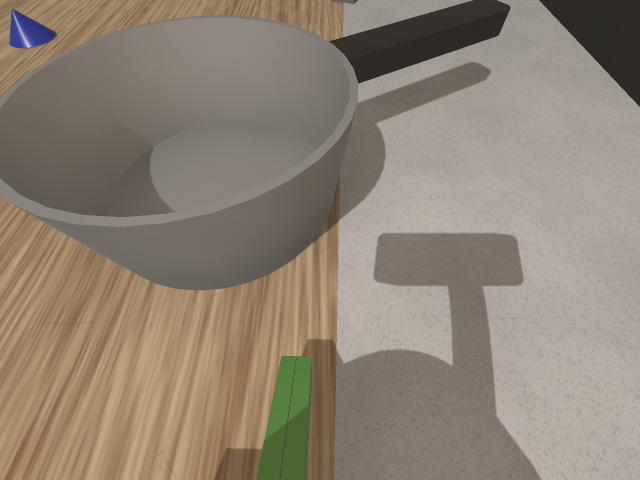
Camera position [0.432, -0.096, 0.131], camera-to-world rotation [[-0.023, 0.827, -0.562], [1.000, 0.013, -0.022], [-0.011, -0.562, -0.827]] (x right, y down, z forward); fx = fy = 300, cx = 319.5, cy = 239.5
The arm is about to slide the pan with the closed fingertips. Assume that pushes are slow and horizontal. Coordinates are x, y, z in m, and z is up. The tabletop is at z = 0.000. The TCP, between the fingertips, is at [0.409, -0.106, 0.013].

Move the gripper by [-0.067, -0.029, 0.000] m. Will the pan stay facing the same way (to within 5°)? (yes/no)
yes

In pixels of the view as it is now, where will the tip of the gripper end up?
[247, 221]

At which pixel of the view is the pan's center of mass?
[224, 153]

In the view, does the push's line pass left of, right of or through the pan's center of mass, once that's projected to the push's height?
Through it

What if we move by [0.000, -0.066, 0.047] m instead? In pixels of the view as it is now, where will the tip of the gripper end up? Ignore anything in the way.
[11, 321]

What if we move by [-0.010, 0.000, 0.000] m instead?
[298, 341]

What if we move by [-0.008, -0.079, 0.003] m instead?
[91, 338]

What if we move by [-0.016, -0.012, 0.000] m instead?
[268, 325]

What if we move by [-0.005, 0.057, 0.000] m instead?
[450, 356]
